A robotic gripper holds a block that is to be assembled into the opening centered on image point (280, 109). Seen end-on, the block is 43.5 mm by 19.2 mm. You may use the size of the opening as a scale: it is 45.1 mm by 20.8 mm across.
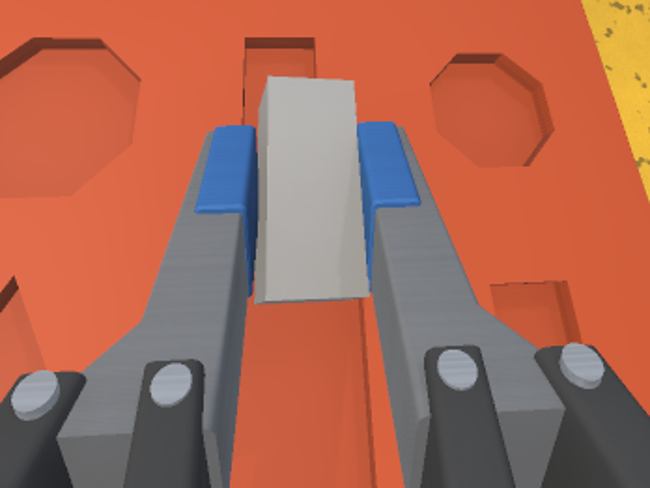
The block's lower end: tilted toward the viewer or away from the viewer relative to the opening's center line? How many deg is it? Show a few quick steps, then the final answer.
Lower end at [297, 198]
20 mm back along its center line: [314, 178]
If it were straight, that would be at [302, 178]
The difference has a component of 1.4 px away from the viewer
At about 5.01 px/mm, that's 1.4 / 5.01 = 0.3 mm
Its upper end leans asin(0.3 / 20) = 1° that way, so its lower end points toward the viewer
Answer: Toward, 1°

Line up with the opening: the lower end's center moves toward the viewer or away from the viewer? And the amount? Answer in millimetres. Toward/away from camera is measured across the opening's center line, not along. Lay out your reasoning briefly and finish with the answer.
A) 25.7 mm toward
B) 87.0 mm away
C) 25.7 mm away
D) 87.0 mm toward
Lower end at [297, 198], opening at [280, 109]
Gap along the axis ≈ 10.6 mm
Pushed straight in, it lands at [295, 207]
Its miss has a component of 95.9 px toward the viewer
Scale that way ≈ 3.73 px/mm
Offset = 95.9 / 3.73 = 25.7 mm
Answer: C

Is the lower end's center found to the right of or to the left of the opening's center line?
Right

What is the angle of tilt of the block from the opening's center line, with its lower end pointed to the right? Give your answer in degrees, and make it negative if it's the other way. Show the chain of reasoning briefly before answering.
Lower end at [297, 198]
20 mm back along its center line: [314, 178]
If it were straight, that would be at [302, 178]
The difference has a component of 12.2 px to the right
At about 4.97 px/mm, that's 12.2 / 4.97 = 2.5 mm
Its upper end leans asin(2.5 / 20) = 7° that way, so its lower end points to the left
Answer: -7
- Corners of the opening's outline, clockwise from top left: [244, 37], [315, 37], [321, 191], [239, 193]
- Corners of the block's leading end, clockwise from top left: [258, 109], [333, 112], [342, 300], [254, 304]
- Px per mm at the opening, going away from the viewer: 3.4
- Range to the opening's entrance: 14.3 cm
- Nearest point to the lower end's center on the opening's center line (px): [281, 94]
